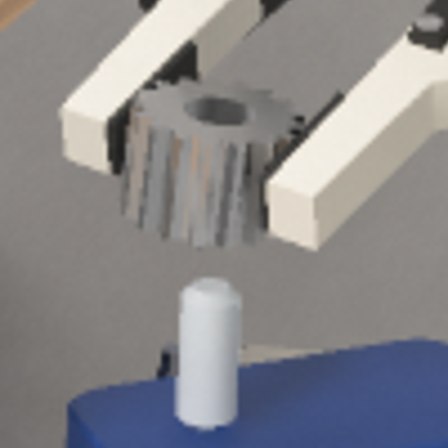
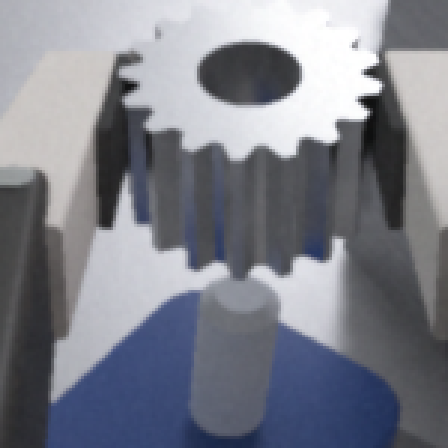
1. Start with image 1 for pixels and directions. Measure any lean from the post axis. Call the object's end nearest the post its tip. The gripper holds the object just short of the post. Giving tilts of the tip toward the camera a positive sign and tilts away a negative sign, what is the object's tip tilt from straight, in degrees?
-2°
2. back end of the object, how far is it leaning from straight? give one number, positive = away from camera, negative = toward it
-2°
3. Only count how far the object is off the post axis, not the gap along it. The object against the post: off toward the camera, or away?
toward the camera
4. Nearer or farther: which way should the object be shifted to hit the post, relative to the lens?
Farther
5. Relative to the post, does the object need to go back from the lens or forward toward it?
Back from the lens, 3.0 mm.
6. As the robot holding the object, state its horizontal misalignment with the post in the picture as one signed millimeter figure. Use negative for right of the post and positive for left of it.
+1.6 mm
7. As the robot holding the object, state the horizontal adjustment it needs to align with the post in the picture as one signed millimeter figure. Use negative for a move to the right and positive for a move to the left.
-1.6 mm
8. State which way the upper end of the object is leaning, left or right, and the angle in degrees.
Right, 5 degrees
